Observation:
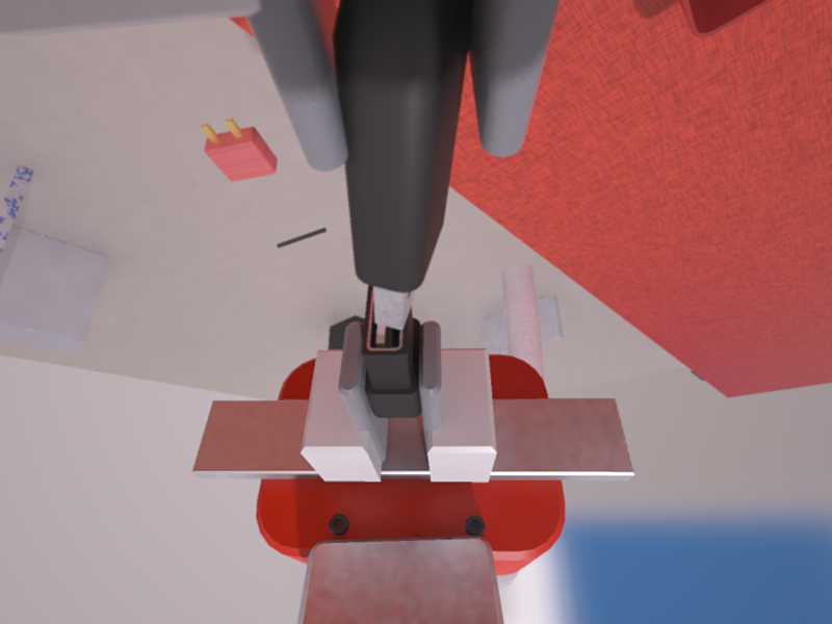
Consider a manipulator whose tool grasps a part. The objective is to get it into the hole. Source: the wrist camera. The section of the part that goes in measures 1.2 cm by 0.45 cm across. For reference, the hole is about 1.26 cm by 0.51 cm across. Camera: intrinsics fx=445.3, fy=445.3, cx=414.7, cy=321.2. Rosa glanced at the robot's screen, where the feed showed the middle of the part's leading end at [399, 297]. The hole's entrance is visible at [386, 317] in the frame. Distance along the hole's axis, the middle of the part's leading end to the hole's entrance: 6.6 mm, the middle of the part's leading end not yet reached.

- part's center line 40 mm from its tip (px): [409, 20]
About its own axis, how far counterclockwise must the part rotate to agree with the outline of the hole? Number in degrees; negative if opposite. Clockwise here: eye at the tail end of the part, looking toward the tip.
15
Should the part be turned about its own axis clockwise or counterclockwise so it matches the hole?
counterclockwise
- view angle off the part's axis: 36 degrees
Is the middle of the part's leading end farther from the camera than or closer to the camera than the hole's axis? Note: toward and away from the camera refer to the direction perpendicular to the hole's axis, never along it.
closer
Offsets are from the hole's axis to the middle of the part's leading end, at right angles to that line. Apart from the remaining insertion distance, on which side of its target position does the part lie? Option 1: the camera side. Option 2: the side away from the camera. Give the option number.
1
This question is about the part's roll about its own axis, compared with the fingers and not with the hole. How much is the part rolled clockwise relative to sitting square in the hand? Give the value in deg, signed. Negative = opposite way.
18
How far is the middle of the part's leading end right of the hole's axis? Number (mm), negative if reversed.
3
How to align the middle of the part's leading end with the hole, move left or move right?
left
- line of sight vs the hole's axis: 35 degrees
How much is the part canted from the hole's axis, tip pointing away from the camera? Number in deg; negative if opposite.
2
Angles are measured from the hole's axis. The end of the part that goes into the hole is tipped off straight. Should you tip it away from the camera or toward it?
toward
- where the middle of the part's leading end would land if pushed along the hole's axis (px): [402, 320]
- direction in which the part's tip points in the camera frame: [-0.05, 0.55, 0.83]
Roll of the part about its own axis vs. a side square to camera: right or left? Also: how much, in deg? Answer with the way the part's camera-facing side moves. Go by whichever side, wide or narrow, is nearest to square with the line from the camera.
left, 15 degrees
